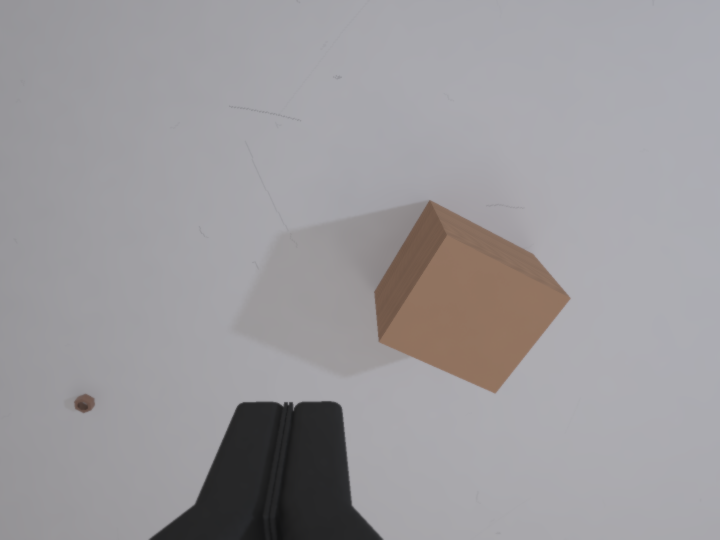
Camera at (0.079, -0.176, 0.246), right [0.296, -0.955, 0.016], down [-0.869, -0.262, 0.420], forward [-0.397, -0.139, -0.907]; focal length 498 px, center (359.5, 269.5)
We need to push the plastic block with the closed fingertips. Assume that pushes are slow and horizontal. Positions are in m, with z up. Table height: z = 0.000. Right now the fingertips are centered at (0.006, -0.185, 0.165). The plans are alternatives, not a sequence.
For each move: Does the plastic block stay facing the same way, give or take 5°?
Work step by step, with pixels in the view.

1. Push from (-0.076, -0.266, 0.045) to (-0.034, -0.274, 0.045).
Center of mass: (461, 294)
Path: (431, 412) to (477, 350)
Looking along the push, its line passes 0.014 m right of the center of mass.
Pushing on the right turns it counterclockwise.
Answer: No

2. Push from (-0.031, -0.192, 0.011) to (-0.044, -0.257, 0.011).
Center of mass: (461, 294)
Path: (318, 271) to (428, 322)
Looking along the push, its line passes 0.028 m right of the center of mass.
Pushing on the right turns it counterclockwise.
Answer: No

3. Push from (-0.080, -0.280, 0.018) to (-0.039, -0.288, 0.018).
Center of mass: (461, 294)
Path: (444, 392) to (485, 337)
Looking along the push, its line passes 0.029 m right of the center of mass.
Pushing on the right turns it counterclockwise.
Answer: No
